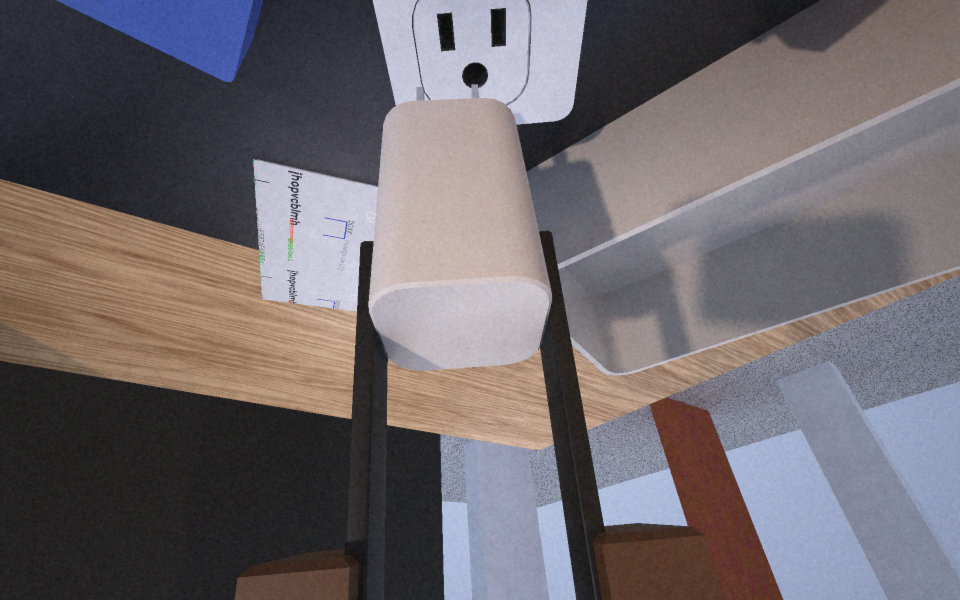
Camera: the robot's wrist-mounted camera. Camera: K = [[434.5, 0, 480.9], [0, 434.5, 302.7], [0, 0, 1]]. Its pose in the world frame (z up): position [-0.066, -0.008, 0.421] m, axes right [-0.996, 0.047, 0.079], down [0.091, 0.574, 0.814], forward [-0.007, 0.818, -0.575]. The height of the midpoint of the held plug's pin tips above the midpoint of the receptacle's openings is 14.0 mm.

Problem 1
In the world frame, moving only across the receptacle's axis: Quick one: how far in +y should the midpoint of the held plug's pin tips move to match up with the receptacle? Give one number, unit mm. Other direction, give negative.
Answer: -8.4

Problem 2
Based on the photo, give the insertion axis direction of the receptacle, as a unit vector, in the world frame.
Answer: [0.00, 0.00, -1.00]

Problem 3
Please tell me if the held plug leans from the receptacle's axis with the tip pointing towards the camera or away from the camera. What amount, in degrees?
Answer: 0.8 degrees towards

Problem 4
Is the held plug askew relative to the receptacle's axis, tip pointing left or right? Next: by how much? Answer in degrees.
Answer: 0.0 degrees

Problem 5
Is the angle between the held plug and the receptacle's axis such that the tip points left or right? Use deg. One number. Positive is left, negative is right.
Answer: 0.0

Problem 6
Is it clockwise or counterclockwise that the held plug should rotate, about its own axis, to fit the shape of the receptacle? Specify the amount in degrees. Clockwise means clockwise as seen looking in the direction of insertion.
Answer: 2.7 degrees counterclockwise

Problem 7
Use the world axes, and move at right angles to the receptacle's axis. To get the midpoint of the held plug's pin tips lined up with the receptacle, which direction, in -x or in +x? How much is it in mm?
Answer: 7.6 mm -x

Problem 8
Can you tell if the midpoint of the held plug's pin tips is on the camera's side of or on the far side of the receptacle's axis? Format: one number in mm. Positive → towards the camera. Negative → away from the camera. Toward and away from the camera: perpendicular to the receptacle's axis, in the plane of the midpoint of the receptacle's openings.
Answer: -8.3

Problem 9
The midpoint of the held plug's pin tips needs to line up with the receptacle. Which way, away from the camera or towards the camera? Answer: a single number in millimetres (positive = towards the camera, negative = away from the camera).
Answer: 8.3

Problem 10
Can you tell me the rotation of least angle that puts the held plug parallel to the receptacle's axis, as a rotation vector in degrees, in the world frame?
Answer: [1, 0, 0]

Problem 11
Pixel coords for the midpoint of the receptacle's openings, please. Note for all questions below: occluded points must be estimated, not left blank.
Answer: (473, 52)

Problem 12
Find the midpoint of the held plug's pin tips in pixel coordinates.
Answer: (449, 117)

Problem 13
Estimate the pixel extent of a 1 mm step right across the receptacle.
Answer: 4.0

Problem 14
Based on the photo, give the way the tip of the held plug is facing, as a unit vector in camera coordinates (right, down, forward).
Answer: [-0.08, -0.82, 0.56]

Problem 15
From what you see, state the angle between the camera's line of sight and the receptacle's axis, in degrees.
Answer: 25.0

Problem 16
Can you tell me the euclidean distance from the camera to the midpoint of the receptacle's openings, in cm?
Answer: 12.7 cm

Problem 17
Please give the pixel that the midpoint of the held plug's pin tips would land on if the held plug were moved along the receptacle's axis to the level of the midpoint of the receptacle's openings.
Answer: (447, 87)
